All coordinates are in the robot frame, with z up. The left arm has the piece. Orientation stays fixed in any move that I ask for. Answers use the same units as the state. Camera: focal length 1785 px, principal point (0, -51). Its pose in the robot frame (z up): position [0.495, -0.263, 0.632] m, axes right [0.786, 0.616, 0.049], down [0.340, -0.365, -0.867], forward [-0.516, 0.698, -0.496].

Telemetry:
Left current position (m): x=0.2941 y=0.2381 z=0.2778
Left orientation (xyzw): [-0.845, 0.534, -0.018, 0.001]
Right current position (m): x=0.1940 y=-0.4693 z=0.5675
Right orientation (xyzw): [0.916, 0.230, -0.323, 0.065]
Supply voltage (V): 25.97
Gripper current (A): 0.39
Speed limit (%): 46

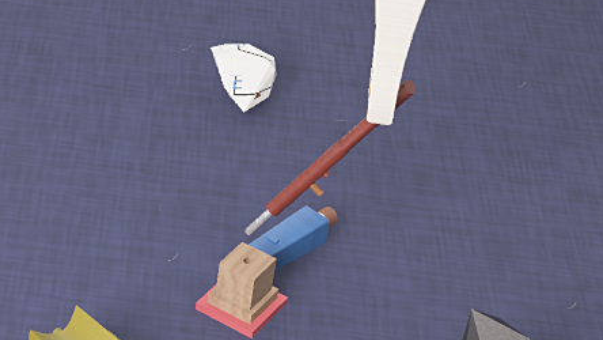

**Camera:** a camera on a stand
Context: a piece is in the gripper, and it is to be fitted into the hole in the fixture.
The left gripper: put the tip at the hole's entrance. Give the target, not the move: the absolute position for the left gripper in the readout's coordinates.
x=0.2962 y=0.2377 z=0.2655
